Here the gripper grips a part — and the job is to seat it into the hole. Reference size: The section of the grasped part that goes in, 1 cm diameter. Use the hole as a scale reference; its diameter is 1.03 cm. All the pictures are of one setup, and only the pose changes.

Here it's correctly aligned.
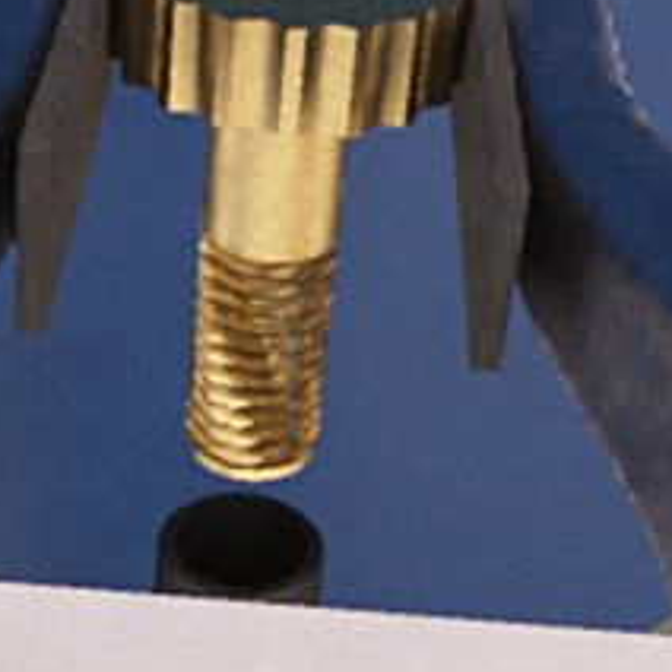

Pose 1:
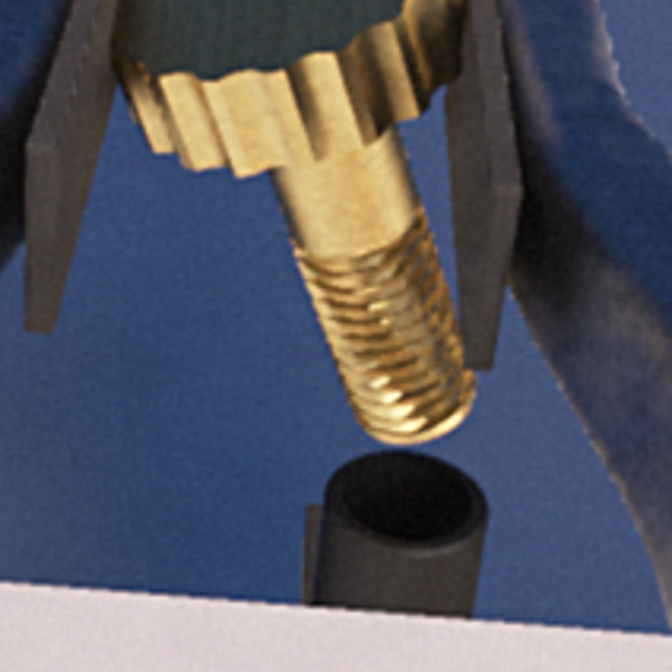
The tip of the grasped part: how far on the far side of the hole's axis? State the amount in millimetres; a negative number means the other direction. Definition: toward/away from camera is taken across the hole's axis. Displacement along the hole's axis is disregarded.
1.5
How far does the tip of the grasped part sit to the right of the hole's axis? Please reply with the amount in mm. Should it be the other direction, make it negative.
-0.4

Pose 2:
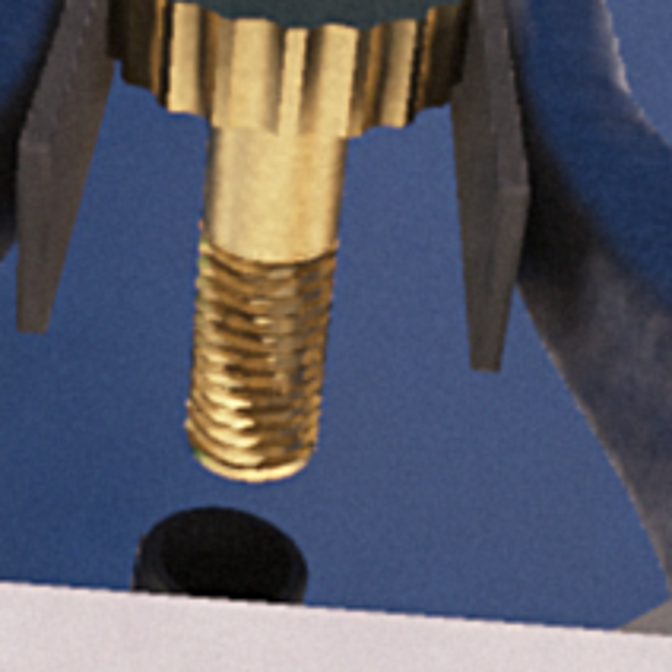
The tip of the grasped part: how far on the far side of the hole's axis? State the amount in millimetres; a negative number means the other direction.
1.6

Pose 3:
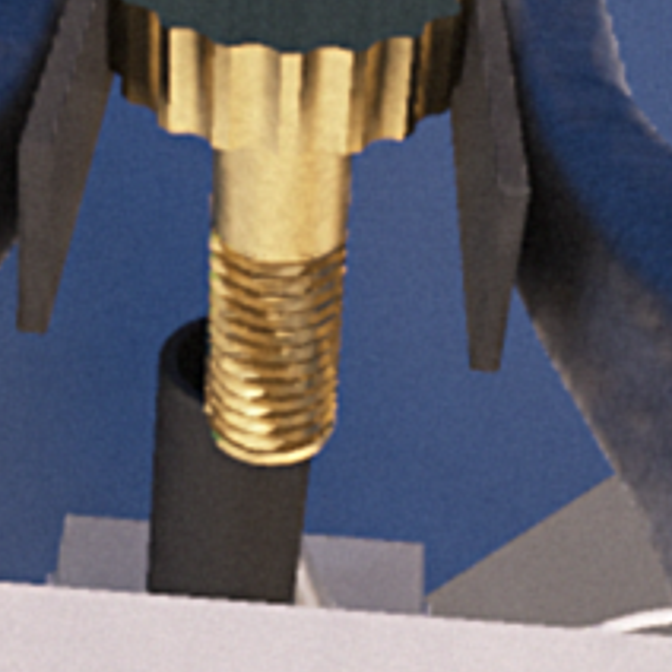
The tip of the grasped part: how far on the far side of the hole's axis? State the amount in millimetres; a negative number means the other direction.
-7.4
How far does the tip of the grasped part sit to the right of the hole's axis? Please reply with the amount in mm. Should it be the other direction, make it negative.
2.8

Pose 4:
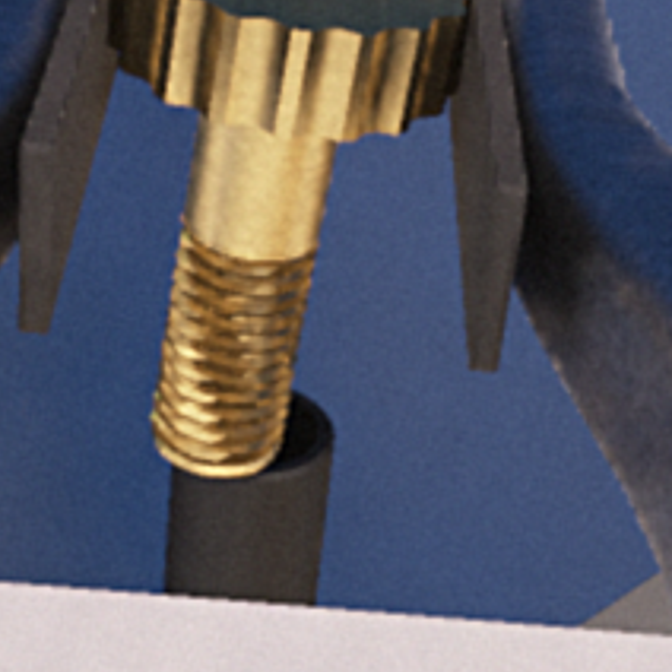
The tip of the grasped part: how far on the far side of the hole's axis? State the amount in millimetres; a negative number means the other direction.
-9.1
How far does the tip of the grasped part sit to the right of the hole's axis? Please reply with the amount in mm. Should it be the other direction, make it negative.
-3.0

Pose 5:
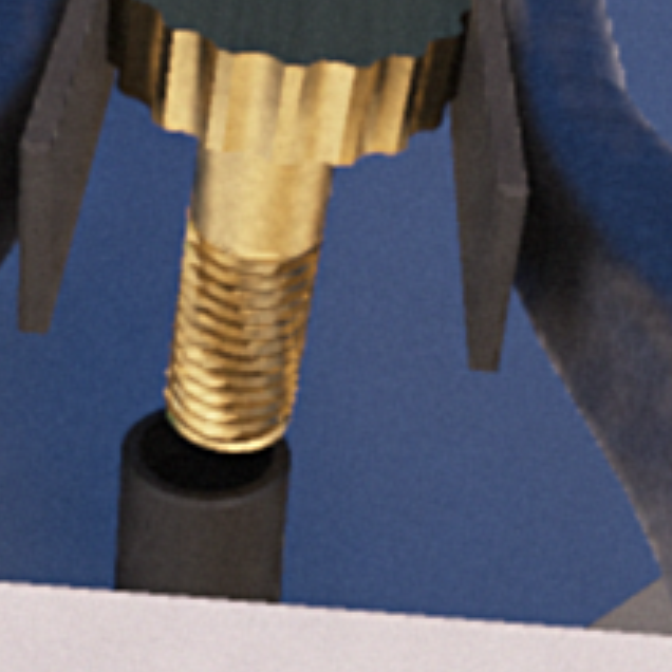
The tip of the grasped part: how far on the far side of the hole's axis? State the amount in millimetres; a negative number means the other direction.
2.8
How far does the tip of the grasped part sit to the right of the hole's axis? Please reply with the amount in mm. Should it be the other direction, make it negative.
1.3

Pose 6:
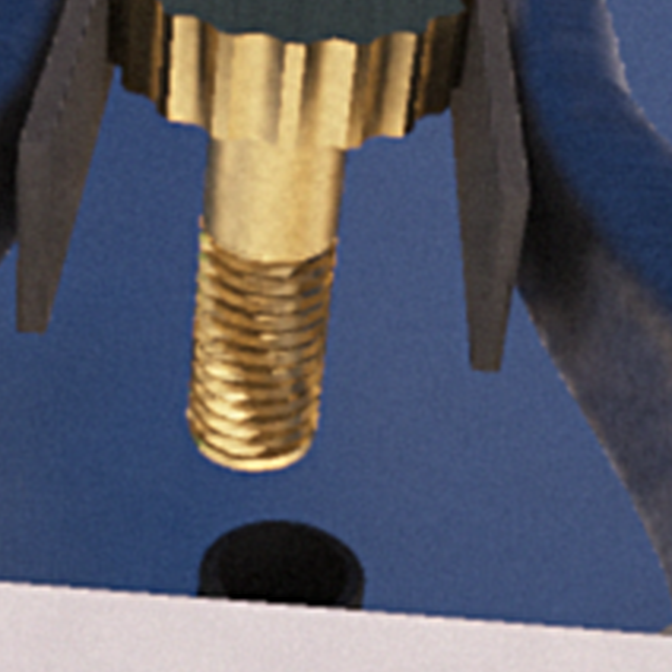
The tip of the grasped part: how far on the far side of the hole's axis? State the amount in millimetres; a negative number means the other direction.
1.9
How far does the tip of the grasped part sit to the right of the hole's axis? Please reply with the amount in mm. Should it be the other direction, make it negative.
-3.4

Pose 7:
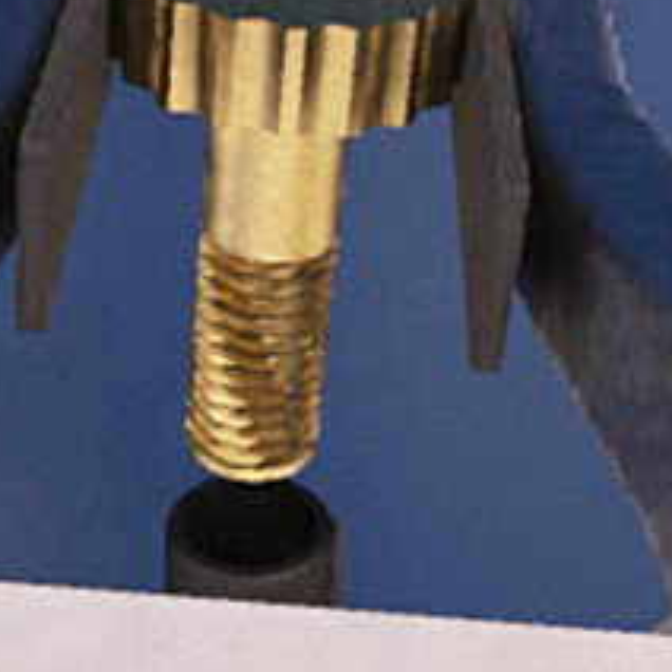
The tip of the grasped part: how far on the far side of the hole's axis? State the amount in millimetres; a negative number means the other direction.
-0.1
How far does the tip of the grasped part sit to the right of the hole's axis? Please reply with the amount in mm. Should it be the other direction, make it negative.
0.0
